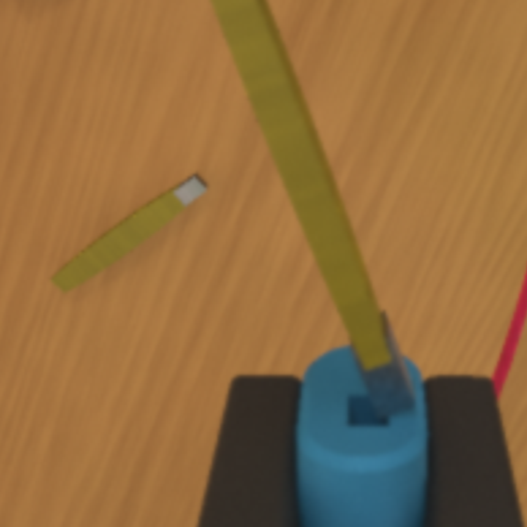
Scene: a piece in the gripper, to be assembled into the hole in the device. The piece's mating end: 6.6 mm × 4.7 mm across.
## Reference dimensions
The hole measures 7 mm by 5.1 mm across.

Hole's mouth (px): (368, 410)
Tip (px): (395, 399)
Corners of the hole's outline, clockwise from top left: (347, 394), (389, 395), (390, 425), (346, 425)
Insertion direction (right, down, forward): [-0.02, 0.93, 0.37]
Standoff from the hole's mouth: 0.9 mm
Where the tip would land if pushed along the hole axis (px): (395, 406)
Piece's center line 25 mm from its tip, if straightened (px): (400, 207)
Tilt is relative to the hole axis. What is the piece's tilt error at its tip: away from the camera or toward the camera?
The tip is off by 2° away from the camera.
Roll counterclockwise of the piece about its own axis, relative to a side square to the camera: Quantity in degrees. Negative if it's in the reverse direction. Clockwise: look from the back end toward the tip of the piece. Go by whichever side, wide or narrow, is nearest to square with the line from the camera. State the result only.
-7
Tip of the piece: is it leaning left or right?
Right.
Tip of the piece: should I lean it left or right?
Left.
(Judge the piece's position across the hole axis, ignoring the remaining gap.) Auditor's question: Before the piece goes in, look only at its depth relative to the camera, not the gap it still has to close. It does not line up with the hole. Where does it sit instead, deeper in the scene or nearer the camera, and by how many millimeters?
Deeper in the scene, 1.0 mm
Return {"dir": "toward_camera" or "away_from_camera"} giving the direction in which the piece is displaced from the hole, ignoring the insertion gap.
{"dir": "away_from_camera"}
